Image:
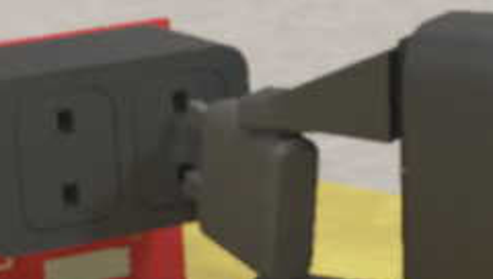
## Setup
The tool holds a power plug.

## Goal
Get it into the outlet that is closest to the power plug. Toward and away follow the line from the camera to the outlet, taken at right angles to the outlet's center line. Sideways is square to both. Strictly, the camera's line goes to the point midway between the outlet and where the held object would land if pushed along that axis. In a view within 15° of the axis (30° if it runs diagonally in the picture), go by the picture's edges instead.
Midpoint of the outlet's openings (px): (183, 139)
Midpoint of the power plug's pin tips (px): (190, 146)
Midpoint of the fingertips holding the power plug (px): (255, 198)
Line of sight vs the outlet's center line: 31°
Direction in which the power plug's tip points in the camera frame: [-0.35, -0.22, 0.91]
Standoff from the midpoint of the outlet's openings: 6.3 mm
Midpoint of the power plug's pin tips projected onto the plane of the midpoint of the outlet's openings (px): (180, 142)

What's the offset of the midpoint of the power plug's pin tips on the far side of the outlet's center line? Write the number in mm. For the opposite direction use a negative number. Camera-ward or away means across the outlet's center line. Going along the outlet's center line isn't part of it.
-0.5

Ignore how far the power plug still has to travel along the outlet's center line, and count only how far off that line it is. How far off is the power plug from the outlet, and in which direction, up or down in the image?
1.2 mm down

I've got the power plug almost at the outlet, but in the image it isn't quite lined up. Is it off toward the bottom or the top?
bottom

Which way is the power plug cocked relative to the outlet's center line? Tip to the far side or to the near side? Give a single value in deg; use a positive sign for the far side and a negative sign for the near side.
-3

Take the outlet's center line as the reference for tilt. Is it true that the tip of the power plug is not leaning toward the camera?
No

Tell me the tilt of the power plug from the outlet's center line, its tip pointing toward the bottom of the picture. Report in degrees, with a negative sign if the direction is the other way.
-7

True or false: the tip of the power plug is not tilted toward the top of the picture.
False

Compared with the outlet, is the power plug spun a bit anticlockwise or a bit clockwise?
clockwise

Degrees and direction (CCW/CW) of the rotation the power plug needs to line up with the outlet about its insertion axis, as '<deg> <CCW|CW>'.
2 CCW

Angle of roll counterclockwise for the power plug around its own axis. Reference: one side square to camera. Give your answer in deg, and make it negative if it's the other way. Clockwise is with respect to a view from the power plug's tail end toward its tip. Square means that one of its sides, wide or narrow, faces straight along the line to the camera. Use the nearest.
+36
